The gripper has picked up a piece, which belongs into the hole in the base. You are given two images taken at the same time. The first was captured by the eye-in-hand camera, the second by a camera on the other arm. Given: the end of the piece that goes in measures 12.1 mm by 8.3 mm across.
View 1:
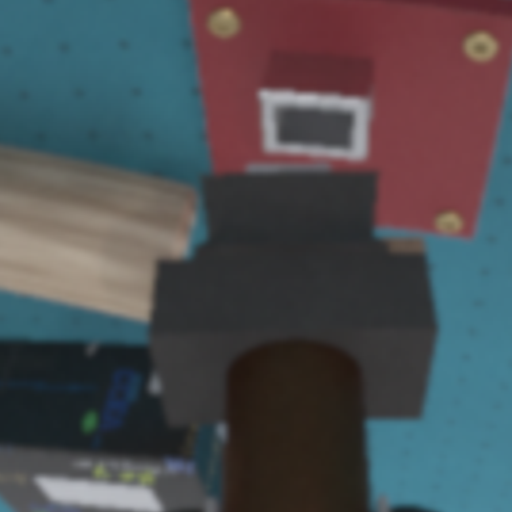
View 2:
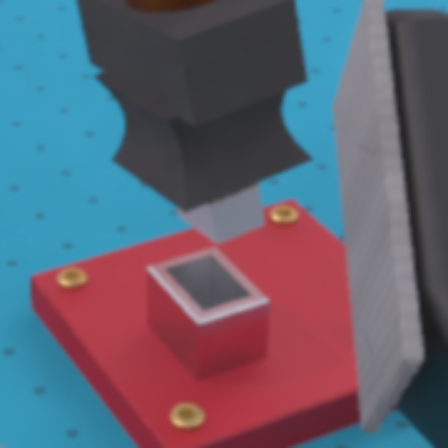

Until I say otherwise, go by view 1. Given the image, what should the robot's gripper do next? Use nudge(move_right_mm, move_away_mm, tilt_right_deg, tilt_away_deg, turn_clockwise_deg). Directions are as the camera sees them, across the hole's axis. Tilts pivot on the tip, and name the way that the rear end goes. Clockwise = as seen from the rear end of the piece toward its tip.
nudge(1.8, -1.2, -8, 9, 0)
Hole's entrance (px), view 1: (314, 127)
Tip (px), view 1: (289, 184)
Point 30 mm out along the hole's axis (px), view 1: (284, 272)
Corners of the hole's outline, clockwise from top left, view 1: (273, 104), (355, 111), (353, 151), (275, 144)
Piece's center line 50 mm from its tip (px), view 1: (296, 465)
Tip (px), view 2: (221, 221)
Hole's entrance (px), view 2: (207, 282)
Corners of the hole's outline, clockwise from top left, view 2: (163, 268), (211, 254), (252, 295), (203, 311)
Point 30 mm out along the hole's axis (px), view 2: (212, 115)
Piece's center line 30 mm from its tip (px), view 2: (187, 40)
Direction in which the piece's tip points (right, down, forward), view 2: [0.20, 0.90, 0.39]
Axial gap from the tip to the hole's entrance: 12.3 mm
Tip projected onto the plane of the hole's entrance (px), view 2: (218, 287)
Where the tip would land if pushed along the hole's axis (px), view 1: (301, 130)
